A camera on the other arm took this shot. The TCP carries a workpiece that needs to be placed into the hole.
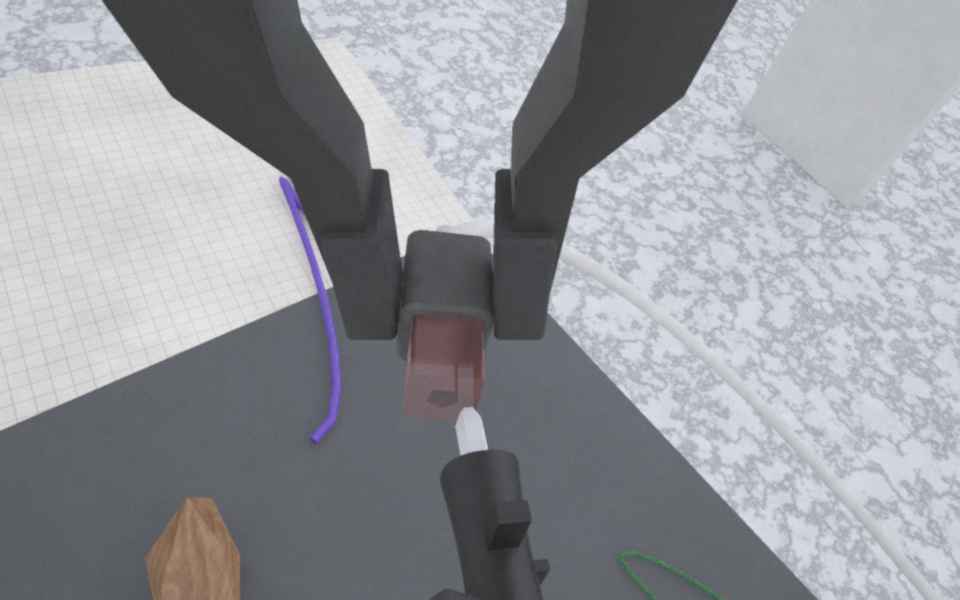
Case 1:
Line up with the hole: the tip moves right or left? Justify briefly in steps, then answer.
Tip at x=467, y=410, hole at x=442, y=398
Gap along the axis ≈ 0.3 mm
Pushed straight in, it lands at x=467, y=408
Its miss has a component of 25.0 px right
Scale that way ≈ 8.2 px/mm
Offset = 25.0 / 8.2 = 3.0 mm
=> left
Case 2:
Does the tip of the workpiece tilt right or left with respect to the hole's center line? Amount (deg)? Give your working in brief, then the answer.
Tip at x=467, y=410
20 mm back along its center line: x=498, y=573
If it were straight, that would be at x=468, y=574
The difference has a component of 30.8 px right
At about 9.67 px/mm, that's 30.8 / 9.67 = 3.2 mm
Its tail end leans asin(3.2 / 20) = 9° that way, so its tip points left
=> left, 9°
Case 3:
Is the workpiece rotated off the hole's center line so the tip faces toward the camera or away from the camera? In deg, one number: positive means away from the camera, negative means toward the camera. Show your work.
If it were straight, the workpiece would be seen about 56° from end-on
It's seen about 58° from end-on
Its tail end leans 58 - 56 = 2° away from the camera, so its tip points toward the camera
=> -2
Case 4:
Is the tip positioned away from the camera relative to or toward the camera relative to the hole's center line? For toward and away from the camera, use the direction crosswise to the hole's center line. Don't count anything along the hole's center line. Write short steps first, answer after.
Tip at x=467, y=410, hole at x=442, y=398
Gap along the axis ≈ 0.3 mm
Pushed straight in, it lands at x=467, y=408
Its miss has a component of 9.8 px away from the camera
Scale that way ≈ 4.69 px/mm
Offset = 9.8 / 4.69 = 2.1 mm
=> away
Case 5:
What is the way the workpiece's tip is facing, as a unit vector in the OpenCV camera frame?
[-0.18, -0.74, 0.65]
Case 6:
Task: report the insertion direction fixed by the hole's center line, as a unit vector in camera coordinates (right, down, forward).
[-0.02, -0.73, 0.68]
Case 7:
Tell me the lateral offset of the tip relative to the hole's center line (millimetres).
3.7 mm
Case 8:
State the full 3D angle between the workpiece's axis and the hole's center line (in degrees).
9°
